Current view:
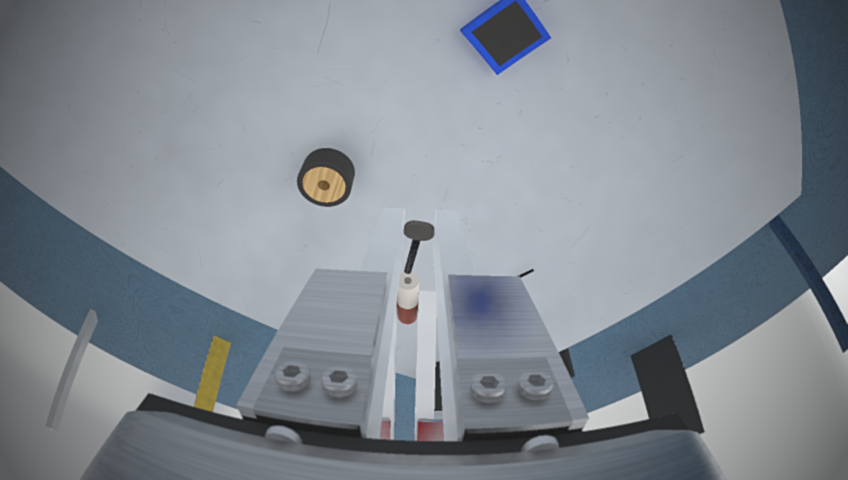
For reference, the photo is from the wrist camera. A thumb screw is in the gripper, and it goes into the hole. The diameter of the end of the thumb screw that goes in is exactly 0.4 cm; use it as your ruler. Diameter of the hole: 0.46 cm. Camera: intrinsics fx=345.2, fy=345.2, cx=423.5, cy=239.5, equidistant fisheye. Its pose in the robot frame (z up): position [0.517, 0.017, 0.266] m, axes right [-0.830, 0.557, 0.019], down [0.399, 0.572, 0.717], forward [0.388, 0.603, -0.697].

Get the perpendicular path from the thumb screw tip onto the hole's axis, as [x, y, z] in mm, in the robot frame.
[-0.2, 0.1, 0.4]

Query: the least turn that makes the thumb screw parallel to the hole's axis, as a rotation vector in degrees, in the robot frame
[0, 0, 10]

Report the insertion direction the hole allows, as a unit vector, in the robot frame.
[0.59, 0.81, 0.00]

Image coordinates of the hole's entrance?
(407, 280)

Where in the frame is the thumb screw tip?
(407, 271)

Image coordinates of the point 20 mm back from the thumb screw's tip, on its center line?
(415, 245)

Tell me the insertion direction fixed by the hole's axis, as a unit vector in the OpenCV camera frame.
[-0.04, 0.70, 0.71]

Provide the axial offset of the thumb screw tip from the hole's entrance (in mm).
7.1

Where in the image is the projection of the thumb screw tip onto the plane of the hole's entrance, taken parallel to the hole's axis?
(407, 279)

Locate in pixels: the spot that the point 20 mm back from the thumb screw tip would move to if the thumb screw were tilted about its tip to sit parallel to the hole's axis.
(408, 244)

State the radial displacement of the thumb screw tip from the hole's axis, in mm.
0.4
